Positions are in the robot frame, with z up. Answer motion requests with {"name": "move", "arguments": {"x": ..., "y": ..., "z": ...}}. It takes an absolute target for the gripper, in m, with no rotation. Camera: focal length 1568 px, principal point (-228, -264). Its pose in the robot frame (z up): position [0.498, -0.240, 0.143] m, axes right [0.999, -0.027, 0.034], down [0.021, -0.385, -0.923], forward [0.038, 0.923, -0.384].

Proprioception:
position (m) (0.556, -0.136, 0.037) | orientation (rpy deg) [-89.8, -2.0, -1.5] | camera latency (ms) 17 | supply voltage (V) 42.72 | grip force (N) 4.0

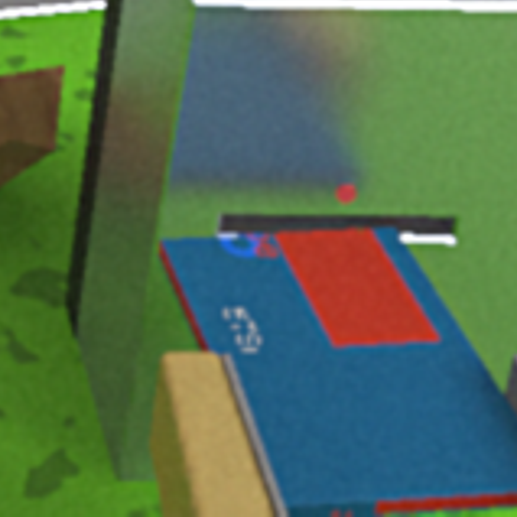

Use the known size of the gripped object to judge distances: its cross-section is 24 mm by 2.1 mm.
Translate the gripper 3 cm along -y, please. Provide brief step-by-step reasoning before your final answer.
Now at (0.556, -0.136, 0.037)
Move by (0.000, -0.030, 0.000)
x: 0.556 + 0.000 = 0.556
y: -0.136 - 0.030 = -0.166
z: 0.037 + 0.000 = 0.037
Answer: {"name": "move", "arguments": {"x": 0.556, "y": -0.166, "z": 0.037}}
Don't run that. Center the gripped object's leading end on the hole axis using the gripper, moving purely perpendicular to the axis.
{"name": "move", "arguments": {"x": 0.564, "y": -0.136, "z": 0.035}}
